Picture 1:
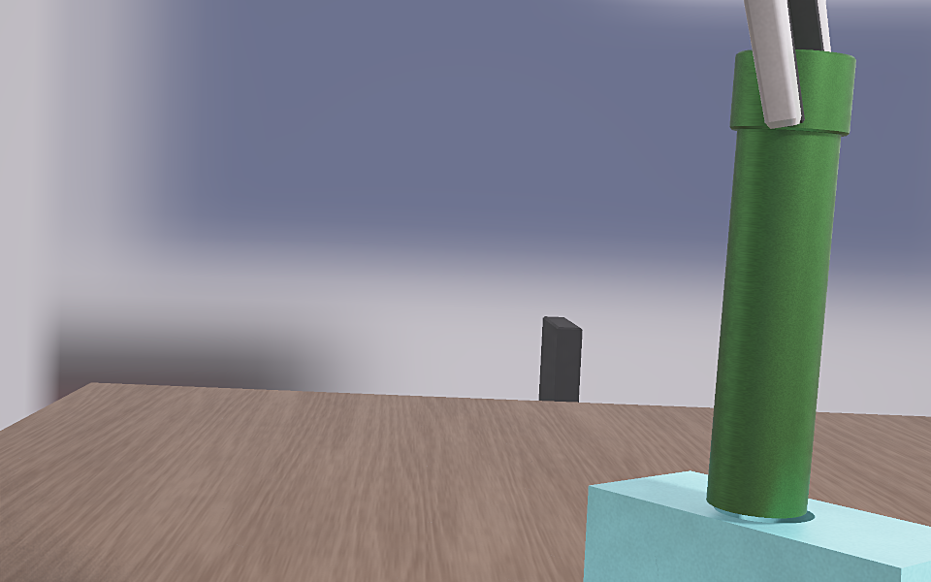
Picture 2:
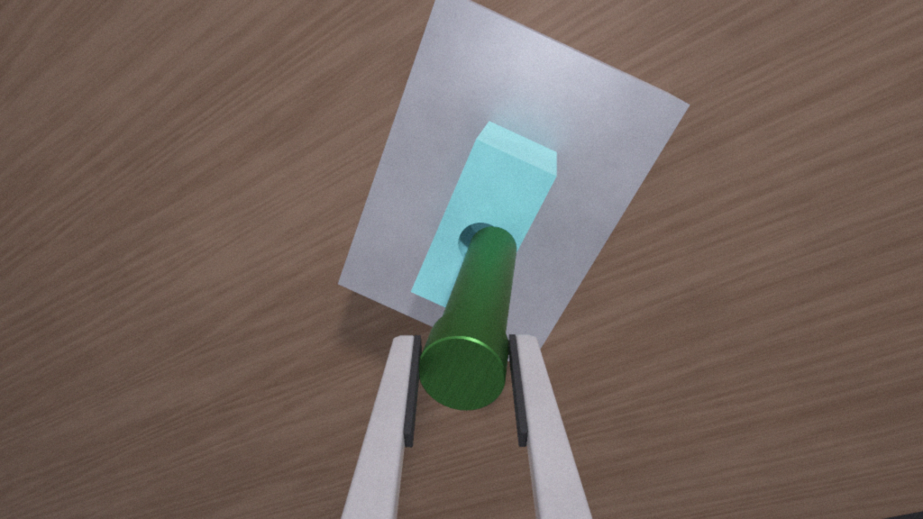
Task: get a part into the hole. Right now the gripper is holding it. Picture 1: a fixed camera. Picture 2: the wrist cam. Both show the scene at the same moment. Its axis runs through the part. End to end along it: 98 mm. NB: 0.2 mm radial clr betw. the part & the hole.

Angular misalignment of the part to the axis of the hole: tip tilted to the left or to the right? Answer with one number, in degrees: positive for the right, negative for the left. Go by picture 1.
-1.4
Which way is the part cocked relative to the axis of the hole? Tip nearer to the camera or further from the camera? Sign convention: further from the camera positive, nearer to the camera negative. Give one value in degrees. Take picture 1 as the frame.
1.4
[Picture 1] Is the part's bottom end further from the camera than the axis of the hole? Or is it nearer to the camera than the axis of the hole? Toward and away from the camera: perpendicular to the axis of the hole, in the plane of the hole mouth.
Nearer
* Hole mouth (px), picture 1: [764, 511]
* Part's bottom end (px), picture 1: [756, 504]
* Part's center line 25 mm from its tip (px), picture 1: [765, 393]
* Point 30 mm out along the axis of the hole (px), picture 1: [772, 378]
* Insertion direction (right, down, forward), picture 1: [-0.05, 1.00, 0.06]
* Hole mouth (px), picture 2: [481, 244]
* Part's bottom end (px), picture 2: [493, 248]
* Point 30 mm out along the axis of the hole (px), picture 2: [471, 272]
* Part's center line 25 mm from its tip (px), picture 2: [487, 270]
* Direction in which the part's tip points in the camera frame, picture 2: [0.15, -0.38, 0.91]
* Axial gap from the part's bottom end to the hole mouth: 2.4 mm
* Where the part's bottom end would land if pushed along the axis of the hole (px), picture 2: [493, 246]
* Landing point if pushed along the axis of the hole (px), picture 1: [755, 515]
